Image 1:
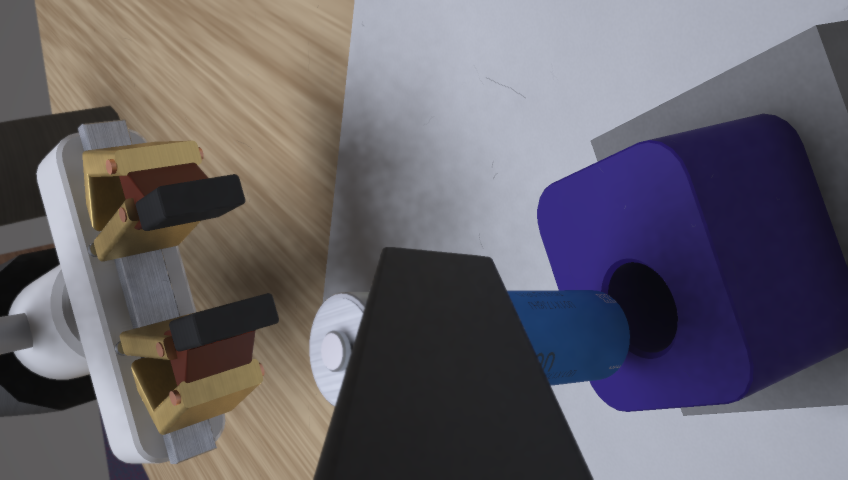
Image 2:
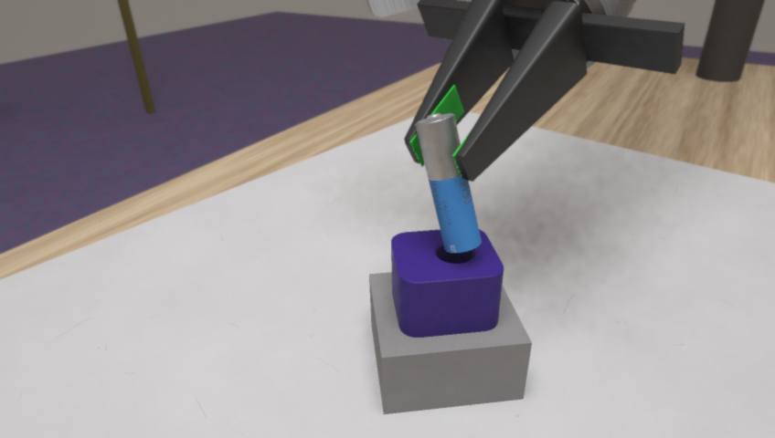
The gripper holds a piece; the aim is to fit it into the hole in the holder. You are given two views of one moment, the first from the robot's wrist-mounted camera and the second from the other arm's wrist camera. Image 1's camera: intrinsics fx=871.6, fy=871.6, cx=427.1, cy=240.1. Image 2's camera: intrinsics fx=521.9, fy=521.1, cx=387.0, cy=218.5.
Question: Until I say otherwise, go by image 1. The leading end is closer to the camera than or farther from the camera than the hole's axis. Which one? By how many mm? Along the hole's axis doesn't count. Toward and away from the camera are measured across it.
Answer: 5.3 mm farther
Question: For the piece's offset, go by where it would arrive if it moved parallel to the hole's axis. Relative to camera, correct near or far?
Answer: Near
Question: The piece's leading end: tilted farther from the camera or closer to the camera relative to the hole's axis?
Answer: farther
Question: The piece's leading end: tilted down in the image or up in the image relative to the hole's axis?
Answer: down
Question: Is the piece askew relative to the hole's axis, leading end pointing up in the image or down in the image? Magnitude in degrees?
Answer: 10 degrees down
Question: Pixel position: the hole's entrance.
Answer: (637, 308)
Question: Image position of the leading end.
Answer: (593, 334)
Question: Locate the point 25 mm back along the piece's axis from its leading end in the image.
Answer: (484, 341)
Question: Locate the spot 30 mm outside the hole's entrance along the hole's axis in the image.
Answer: (486, 364)
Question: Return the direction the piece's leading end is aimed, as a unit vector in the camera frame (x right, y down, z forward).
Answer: [0.74, 0.03, 0.67]
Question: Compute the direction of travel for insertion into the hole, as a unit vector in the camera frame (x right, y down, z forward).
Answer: [0.83, -0.22, 0.51]
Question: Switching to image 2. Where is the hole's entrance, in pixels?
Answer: (454, 252)
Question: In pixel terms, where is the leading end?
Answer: (463, 245)
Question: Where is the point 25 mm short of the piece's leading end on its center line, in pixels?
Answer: (449, 184)
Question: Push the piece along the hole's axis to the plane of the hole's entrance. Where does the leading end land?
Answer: (462, 258)
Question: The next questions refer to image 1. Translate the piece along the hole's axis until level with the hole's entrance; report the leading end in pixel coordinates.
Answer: (620, 324)
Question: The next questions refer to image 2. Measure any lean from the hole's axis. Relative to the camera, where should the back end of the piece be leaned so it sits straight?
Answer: Toward the camera
